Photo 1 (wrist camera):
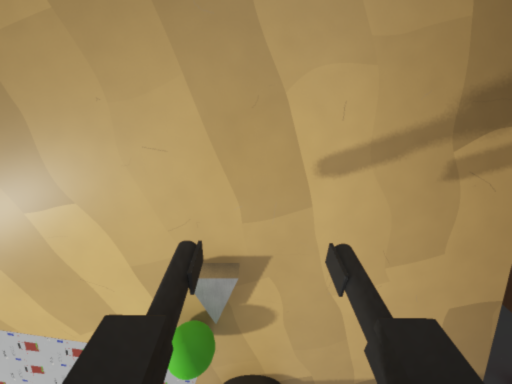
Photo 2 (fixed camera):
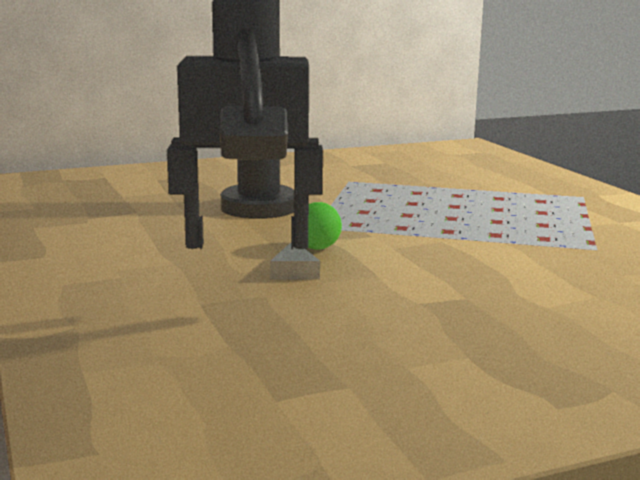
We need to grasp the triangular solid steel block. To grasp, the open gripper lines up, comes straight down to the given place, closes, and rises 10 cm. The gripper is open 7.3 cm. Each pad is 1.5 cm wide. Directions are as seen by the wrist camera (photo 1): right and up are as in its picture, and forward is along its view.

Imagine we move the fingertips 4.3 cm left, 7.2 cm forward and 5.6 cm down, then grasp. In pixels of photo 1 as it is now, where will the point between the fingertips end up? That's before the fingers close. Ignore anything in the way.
(214, 291)

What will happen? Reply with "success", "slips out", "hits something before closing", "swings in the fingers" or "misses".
success
